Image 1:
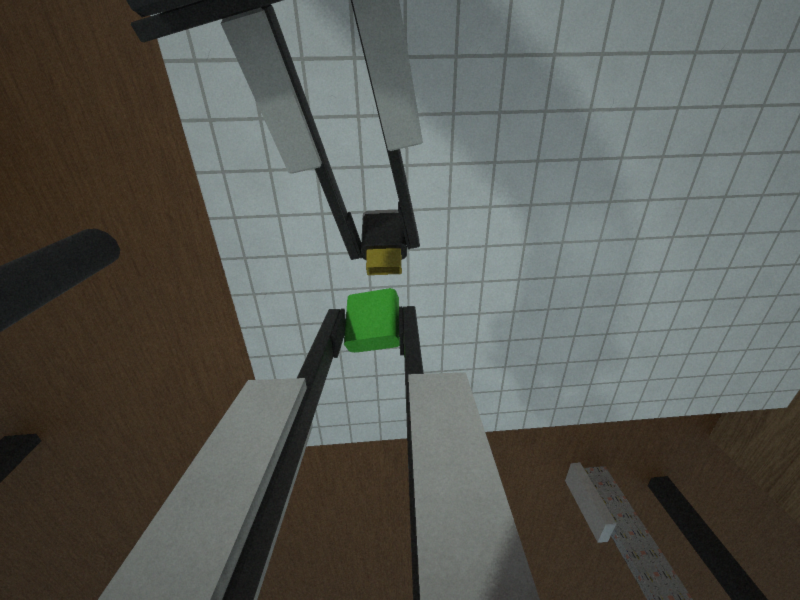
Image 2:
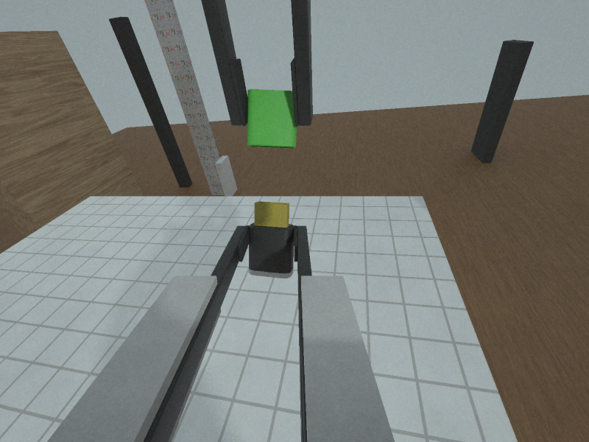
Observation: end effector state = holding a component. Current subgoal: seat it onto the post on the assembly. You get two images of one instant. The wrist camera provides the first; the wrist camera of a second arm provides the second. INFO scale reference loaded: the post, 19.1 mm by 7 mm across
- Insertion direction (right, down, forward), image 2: [-0.03, 0.98, 0.20]
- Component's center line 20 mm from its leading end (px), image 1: (372, 336)
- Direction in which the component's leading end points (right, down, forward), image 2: [-0.04, 0.98, 0.20]
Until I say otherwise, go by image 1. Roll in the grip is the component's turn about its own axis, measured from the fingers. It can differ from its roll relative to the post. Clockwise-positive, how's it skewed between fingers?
-11.8°
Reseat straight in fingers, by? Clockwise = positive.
+11.8°
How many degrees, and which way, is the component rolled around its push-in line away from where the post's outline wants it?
11.8° counterclockwise.
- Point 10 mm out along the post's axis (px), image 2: (272, 185)
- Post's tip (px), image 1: (384, 270)
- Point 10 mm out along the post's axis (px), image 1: (384, 285)
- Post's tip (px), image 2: (272, 202)
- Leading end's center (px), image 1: (373, 297)
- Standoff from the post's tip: 29 mm
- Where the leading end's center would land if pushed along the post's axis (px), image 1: (374, 250)
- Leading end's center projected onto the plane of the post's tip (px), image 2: (271, 207)
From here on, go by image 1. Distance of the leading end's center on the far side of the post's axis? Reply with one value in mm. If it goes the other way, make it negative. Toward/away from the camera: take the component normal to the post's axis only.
-15
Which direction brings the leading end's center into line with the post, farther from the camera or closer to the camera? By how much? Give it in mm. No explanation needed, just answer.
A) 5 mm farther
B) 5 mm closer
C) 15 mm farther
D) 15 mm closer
C
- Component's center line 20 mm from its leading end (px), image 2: (273, 102)
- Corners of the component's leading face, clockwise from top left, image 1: (345, 294), (394, 286), (400, 300), (353, 307)
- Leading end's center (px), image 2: (272, 146)
